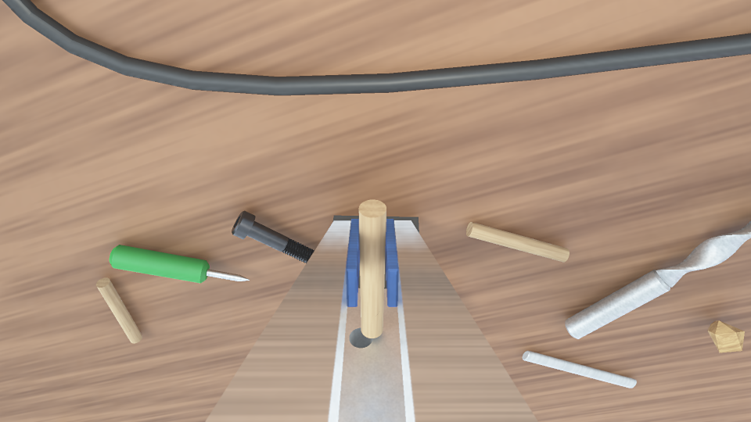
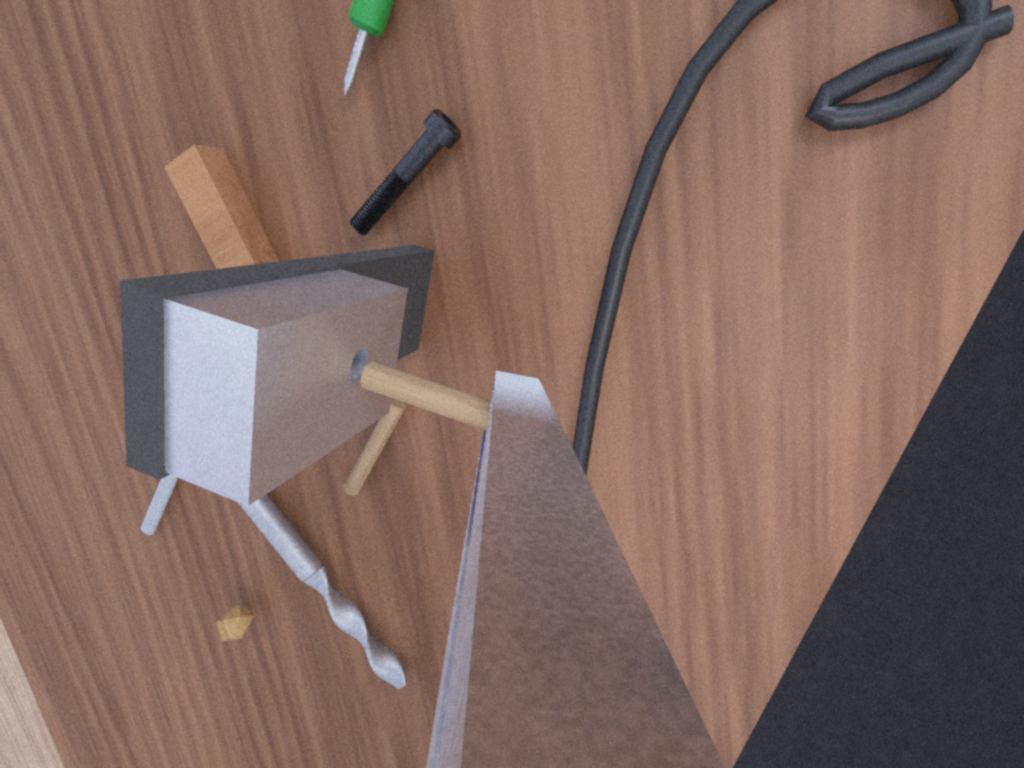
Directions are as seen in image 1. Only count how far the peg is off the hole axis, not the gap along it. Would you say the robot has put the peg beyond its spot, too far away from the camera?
Yes

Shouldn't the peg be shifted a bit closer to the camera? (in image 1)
Yes

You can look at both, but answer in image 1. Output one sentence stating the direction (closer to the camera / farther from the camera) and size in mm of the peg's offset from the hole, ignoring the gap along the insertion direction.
The peg is 2.2 mm farther from the camera.

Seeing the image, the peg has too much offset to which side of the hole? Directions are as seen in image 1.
The right

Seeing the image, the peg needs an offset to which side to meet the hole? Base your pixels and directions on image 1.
The left

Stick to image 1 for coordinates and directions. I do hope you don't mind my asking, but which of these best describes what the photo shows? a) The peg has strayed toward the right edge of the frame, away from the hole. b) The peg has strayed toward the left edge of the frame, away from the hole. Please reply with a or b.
a
